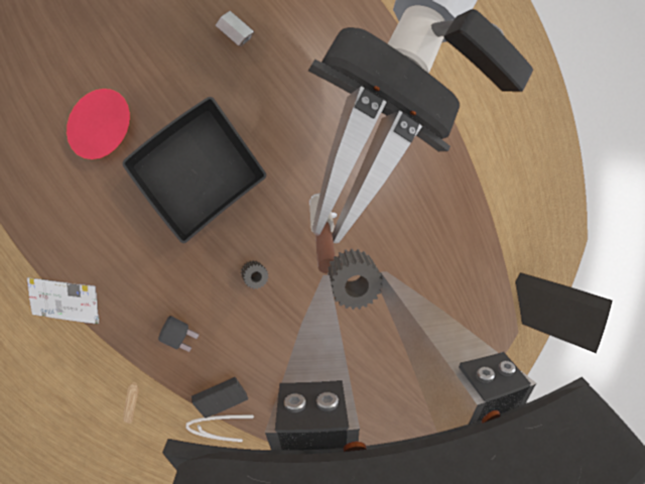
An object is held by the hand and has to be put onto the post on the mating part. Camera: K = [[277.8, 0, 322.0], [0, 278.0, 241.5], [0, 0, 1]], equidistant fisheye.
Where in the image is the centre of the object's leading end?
[351, 271]

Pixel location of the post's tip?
[327, 266]

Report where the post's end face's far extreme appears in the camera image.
[328, 273]

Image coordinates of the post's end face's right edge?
[336, 264]

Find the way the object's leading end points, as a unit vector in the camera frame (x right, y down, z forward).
[-0.05, -0.30, 0.95]

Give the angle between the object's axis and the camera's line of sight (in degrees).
25

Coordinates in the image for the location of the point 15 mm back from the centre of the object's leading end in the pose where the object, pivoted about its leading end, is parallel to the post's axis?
[354, 287]

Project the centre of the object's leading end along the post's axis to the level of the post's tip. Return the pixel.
[350, 265]

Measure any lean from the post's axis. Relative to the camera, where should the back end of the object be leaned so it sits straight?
Away from the camera

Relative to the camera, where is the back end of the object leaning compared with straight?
Toward the camera

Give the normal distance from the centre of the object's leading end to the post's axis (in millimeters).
15
